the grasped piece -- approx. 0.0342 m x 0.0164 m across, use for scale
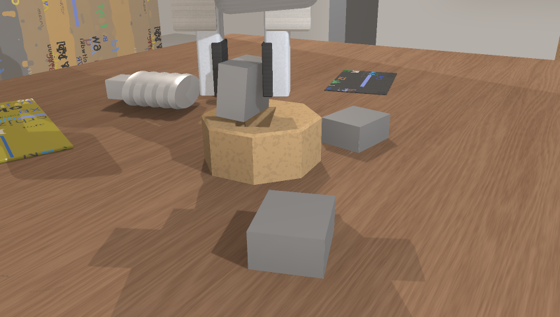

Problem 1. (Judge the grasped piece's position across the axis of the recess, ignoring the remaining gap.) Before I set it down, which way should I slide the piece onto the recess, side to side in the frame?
Right
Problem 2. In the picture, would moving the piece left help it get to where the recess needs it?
No
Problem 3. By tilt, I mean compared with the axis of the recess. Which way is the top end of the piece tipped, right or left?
It's tipped right.
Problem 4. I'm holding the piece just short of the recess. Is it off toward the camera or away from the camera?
It's off away from the camera.
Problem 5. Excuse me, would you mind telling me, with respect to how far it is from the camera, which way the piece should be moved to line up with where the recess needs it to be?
Nearer the camera
